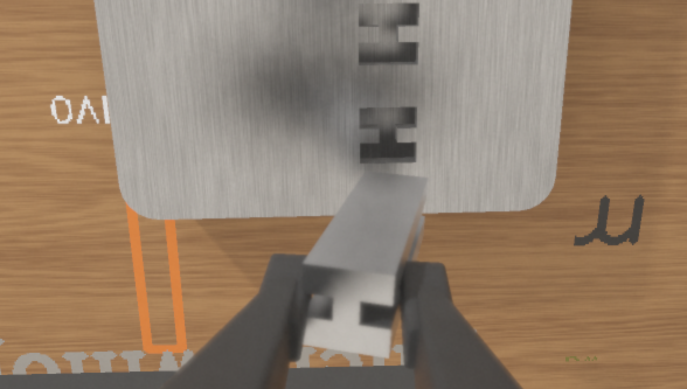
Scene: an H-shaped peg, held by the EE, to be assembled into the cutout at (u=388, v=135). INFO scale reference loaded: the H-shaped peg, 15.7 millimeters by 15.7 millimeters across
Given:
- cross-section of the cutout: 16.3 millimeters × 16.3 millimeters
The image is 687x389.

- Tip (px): (394, 203)
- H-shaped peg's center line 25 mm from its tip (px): (377, 242)
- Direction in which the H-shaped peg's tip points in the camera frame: [0.20, -0.30, 0.93]
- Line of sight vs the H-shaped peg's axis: 21°
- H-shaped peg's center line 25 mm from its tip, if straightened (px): (405, 244)
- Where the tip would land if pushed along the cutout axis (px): (386, 174)

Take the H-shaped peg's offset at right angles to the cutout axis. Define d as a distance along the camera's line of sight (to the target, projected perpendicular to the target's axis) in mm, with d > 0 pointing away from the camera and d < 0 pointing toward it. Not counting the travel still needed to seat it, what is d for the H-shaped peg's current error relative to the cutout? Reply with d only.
10.8

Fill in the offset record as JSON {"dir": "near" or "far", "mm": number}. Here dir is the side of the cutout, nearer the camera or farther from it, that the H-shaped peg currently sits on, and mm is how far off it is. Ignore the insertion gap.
{"dir": "far", "mm": 10.8}

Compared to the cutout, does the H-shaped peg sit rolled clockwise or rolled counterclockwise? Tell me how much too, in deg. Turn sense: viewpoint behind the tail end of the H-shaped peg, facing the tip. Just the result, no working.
Clockwise, 3°

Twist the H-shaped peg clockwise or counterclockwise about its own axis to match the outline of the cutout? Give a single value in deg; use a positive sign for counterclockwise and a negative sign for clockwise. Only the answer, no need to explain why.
3

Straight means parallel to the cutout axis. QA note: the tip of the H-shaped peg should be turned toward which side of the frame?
Left

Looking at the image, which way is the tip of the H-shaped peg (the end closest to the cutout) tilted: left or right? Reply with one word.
right

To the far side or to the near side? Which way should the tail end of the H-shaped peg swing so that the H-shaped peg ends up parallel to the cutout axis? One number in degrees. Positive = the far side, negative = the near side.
5

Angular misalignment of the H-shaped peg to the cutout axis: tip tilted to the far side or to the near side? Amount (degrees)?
Far side, 5°
